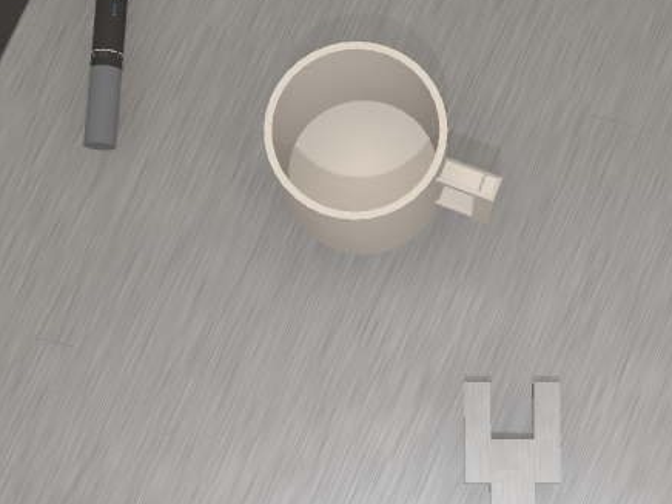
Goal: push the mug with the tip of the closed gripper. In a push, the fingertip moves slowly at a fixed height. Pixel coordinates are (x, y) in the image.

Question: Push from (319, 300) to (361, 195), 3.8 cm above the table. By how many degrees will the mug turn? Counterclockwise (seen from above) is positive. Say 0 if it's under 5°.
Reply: 0

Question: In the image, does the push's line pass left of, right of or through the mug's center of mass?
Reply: Through it

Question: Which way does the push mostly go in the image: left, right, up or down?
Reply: up
